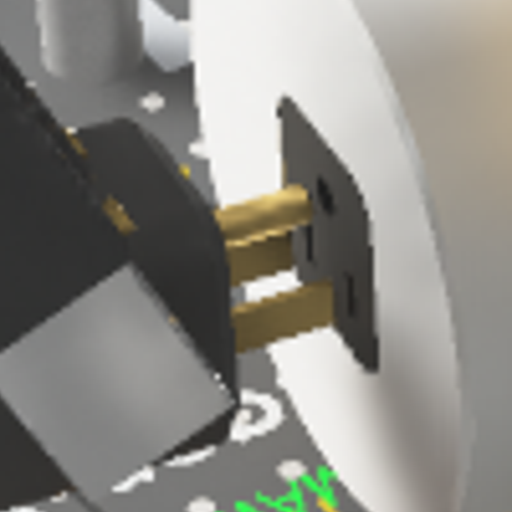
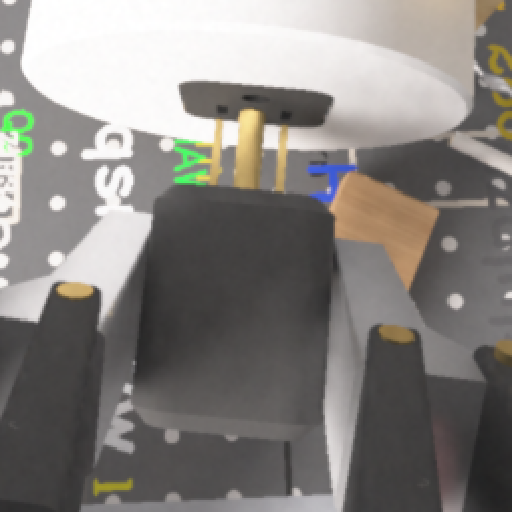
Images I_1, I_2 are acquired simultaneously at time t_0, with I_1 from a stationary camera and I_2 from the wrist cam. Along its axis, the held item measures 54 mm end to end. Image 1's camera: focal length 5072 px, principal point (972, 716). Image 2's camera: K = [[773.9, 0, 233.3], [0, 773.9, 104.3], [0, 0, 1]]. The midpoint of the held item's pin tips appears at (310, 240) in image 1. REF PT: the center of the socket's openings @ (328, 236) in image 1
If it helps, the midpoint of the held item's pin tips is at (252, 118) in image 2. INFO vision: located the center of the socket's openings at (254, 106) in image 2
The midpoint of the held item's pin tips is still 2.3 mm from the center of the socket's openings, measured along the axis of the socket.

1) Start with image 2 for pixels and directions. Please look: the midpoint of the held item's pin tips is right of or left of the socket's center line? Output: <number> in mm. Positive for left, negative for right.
0

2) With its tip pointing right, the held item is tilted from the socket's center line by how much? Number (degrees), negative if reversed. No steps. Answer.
0

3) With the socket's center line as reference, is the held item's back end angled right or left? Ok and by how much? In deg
0°
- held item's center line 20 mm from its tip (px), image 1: (160, 284)
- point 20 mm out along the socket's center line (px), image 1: (178, 280)
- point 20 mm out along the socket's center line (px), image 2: (245, 211)
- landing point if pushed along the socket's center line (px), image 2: (253, 106)
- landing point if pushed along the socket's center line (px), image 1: (327, 235)
